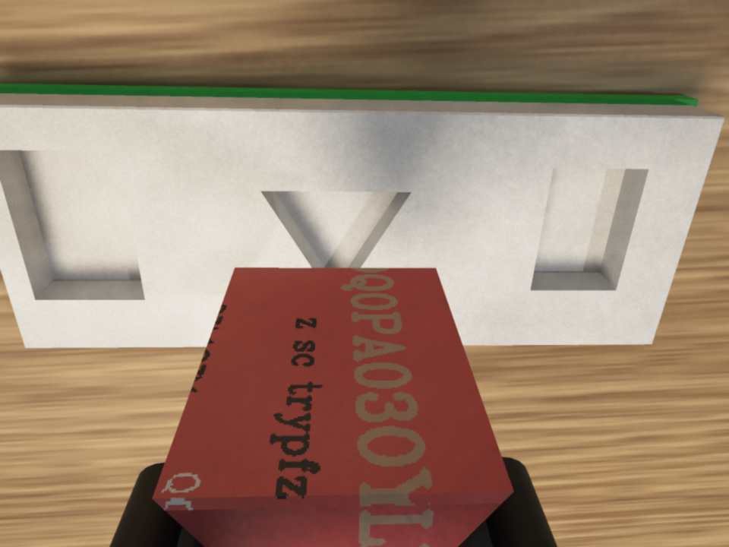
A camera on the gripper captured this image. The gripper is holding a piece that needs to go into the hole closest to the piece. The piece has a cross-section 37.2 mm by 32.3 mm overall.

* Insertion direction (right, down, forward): [-0.05, -0.46, 0.89]
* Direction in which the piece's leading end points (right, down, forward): [-0.04, -0.47, 0.88]
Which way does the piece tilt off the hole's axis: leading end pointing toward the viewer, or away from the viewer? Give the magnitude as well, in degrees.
0°
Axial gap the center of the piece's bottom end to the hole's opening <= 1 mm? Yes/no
No
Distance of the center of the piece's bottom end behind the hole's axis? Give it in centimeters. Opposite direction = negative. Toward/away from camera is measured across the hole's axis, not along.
-0.02
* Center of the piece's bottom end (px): (336, 314)
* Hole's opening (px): (336, 231)
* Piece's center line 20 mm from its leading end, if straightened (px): (336, 379)
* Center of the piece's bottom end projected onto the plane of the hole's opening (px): (336, 230)
